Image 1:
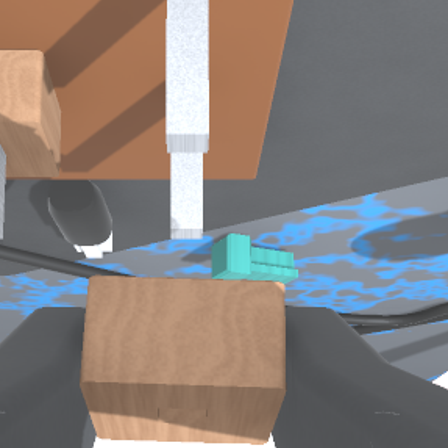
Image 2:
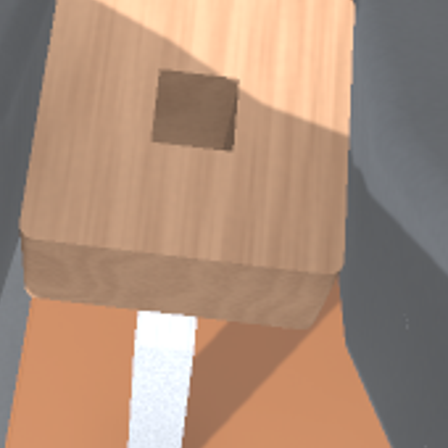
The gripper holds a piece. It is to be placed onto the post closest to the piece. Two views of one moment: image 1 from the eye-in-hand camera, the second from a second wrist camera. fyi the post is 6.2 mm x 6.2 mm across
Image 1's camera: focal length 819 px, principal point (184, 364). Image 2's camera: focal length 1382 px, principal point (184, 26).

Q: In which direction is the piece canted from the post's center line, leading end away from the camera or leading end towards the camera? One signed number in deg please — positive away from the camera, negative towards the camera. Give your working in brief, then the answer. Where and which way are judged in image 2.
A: Leading end at (183, 179)
10 mm back along its center line: (191, 133)
If it were straight, that would be at (189, 113)
The difference has a component of 18.1 px towards the camera
At about 9.47 px/mm, that's 18.1 / 9.47 = 1.9 mm
Its tail end leans asin(1.9 / 10) = 11° that way, so its leading end points away from the camera
Answer: +11
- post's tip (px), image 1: (187, 143)
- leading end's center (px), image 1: (186, 318)
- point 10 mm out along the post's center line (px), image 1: (187, 208)
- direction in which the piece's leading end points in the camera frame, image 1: [0.03, -0.93, 0.36]
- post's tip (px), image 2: (166, 320)
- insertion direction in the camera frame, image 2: [-0.06, 0.65, 0.76]
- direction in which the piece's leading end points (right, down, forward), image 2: [-0.07, 0.49, 0.87]
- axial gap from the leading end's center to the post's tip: 26.4 mm
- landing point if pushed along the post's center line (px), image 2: (168, 321)
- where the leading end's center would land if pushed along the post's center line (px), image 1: (186, 143)
